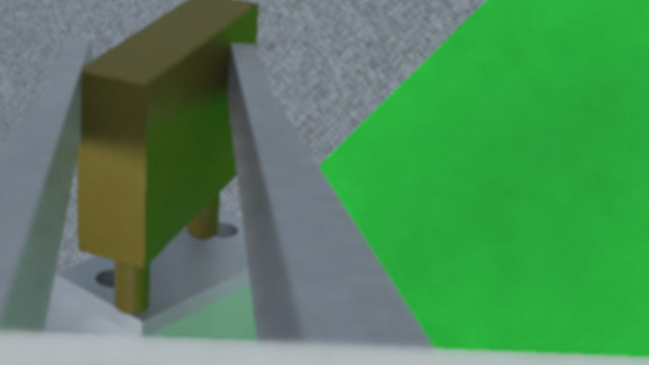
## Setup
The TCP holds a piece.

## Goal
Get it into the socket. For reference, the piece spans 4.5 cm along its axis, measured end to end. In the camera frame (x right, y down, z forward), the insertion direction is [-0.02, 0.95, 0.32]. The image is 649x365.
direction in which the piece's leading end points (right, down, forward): [-0.01, 0.93, 0.37]
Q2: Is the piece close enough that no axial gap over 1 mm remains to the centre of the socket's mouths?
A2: yes
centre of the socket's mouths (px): (169, 253)
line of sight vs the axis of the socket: 62°
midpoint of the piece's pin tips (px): (169, 268)
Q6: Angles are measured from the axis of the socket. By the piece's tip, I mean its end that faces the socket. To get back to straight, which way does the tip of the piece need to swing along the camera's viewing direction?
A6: Toward the camera
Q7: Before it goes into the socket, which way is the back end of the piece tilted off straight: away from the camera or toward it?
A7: The back end is tilted 3° toward the camera.
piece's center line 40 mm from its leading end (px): (174, 61)
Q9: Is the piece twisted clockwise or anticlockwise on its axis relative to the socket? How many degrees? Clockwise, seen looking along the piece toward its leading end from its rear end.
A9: anticlockwise, 18°
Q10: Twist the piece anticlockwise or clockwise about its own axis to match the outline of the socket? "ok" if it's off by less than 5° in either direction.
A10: clockwise
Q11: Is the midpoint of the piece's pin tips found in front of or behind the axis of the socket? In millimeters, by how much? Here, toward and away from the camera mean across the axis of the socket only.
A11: in front, 7.7 mm
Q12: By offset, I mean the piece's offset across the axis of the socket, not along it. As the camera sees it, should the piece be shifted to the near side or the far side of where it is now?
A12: the far side
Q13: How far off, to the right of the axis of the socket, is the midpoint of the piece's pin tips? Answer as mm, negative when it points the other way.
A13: 0.0
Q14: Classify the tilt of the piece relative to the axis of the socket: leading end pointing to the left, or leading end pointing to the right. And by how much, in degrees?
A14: 0°
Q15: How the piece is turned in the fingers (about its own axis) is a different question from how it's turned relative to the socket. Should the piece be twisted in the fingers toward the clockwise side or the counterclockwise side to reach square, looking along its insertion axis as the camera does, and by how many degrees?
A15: the counterclockwise side, 26 degrees
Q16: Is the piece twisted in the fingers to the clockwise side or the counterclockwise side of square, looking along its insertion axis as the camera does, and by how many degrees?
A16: the clockwise side, 26 degrees
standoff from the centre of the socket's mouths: 1.0 mm
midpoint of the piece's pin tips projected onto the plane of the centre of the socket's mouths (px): (169, 272)
